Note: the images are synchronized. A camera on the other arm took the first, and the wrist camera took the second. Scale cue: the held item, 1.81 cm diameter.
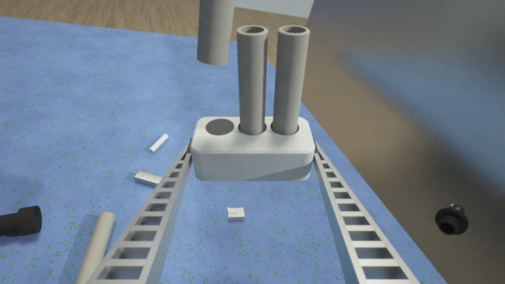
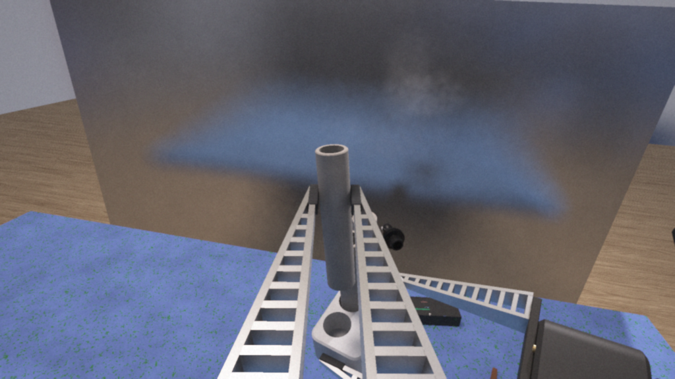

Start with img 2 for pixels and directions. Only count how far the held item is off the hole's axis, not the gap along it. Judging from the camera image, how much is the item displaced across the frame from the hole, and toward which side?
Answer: 5.6 mm toward the right

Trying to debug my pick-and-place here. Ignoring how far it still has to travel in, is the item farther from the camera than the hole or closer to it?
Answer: Closer

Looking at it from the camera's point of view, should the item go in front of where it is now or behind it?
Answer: behind

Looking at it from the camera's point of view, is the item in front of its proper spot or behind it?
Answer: front

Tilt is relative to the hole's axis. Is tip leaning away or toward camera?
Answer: toward
